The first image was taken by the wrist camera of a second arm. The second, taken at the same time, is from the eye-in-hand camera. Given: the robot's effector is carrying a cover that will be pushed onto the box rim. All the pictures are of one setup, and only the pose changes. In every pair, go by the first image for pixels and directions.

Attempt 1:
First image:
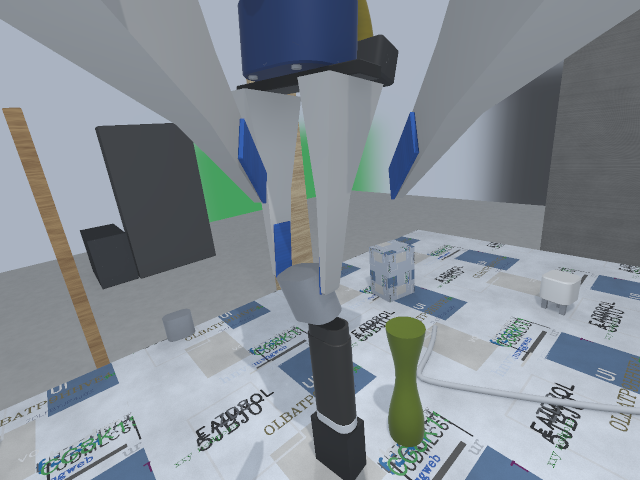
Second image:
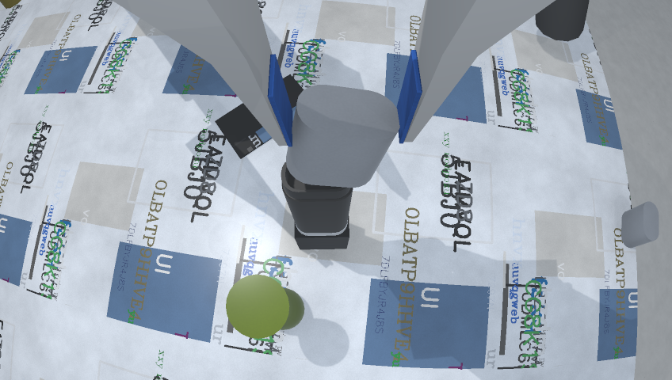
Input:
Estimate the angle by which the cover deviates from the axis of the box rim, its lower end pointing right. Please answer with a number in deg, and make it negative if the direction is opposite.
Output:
16
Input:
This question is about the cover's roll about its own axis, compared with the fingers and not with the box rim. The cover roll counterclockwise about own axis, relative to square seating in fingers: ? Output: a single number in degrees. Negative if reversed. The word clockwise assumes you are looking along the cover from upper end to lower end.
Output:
2
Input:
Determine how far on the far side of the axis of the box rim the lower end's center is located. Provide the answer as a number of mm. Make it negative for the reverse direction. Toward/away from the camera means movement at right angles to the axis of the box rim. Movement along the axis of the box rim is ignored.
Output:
2.4
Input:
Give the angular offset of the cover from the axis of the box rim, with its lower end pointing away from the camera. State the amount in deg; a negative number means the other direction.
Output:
-1
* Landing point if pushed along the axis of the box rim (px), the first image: [318, 320]
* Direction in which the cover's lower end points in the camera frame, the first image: [0.36, 0.89, 0.28]
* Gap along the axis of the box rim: 5.8 mm

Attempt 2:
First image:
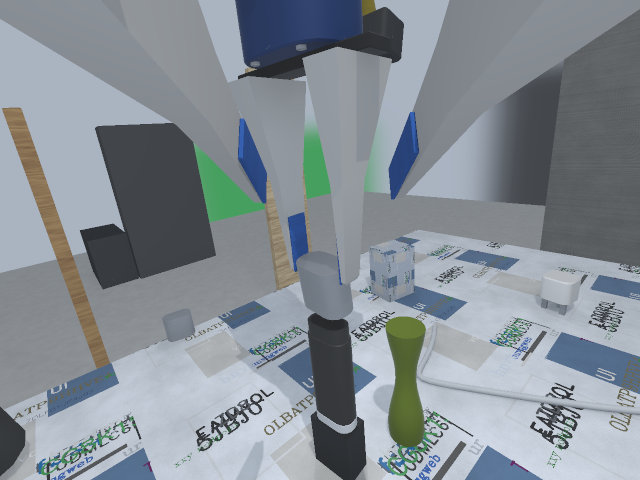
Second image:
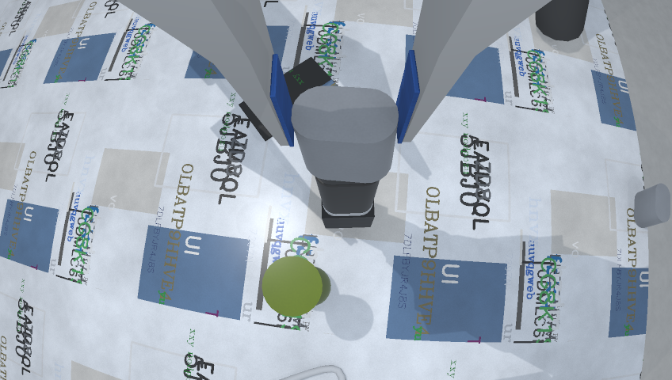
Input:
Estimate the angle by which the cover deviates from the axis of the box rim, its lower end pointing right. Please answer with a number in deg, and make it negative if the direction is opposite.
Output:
4
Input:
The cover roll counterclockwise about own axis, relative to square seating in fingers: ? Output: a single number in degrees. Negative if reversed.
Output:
-8
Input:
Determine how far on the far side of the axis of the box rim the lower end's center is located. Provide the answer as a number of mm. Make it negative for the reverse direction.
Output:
1.7
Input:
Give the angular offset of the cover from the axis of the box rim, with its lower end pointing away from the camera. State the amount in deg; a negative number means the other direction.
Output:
7
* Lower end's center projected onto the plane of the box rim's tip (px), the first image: [329, 319]
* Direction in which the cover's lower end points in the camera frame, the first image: [0.15, 0.90, 0.42]
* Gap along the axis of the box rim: 11.7 mm

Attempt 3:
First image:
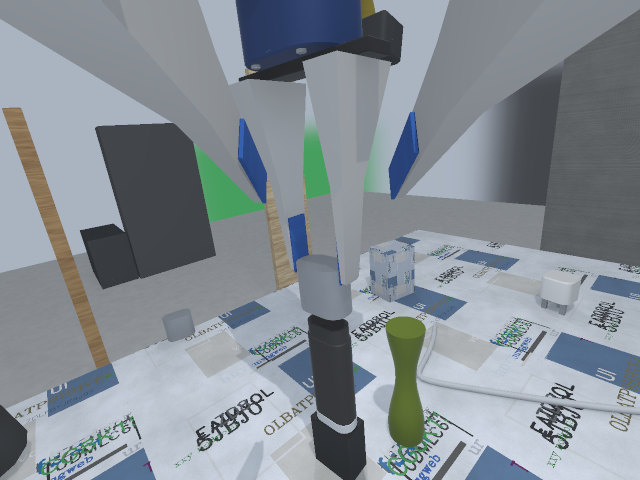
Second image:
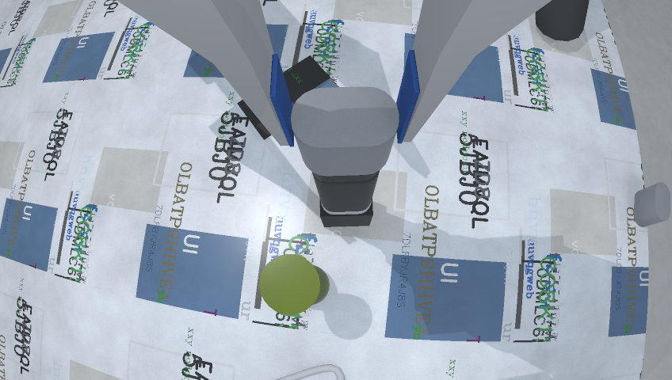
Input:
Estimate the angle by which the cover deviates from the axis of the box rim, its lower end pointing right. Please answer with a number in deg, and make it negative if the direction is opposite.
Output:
0
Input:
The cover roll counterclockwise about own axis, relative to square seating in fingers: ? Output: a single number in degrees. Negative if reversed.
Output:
0
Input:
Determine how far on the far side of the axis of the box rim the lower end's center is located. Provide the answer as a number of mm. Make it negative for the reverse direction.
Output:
0.0
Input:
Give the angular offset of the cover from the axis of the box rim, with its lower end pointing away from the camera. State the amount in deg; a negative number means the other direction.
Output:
0
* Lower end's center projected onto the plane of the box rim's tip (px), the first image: [327, 321]
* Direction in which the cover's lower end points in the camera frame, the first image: [0.09, 0.95, 0.30]
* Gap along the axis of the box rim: 10.4 mm
